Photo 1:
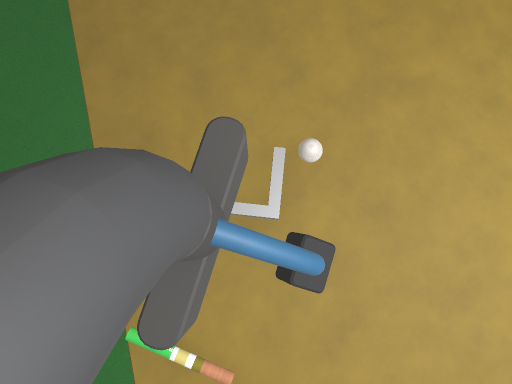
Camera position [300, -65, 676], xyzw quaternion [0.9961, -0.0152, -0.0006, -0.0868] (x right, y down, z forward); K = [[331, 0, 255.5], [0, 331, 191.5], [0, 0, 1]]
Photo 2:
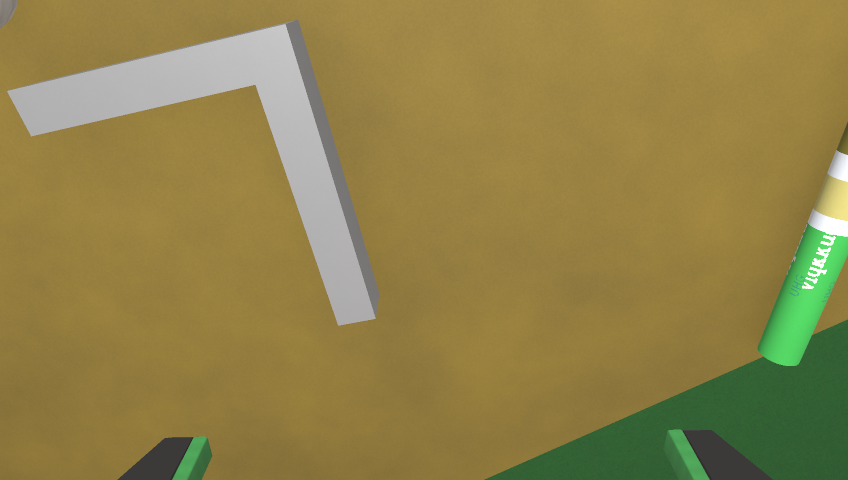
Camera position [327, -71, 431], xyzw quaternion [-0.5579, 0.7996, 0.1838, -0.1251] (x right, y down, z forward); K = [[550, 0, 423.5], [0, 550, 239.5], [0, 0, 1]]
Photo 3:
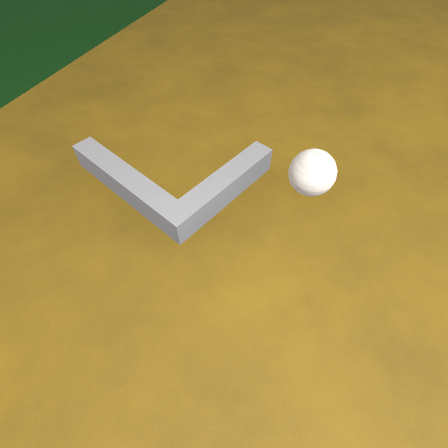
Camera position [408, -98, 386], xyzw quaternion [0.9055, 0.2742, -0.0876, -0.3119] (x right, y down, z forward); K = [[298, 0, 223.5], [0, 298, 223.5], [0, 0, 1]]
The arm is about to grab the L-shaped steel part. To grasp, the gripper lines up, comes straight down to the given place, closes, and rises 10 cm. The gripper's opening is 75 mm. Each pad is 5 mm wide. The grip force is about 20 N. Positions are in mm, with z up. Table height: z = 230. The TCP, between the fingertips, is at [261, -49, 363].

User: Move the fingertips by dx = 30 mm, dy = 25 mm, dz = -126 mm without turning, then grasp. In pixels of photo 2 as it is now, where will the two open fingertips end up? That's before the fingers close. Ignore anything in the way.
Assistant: [231, 134] and [441, 129]

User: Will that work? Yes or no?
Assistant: Yes
